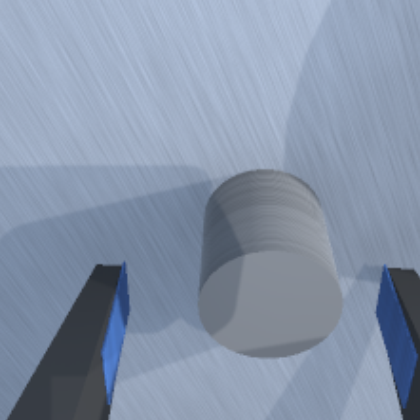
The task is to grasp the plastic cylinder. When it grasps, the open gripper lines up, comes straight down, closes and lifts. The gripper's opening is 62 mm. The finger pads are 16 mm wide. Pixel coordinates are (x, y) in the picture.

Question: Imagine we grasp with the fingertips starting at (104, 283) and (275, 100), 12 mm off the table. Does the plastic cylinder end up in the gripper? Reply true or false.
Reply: false
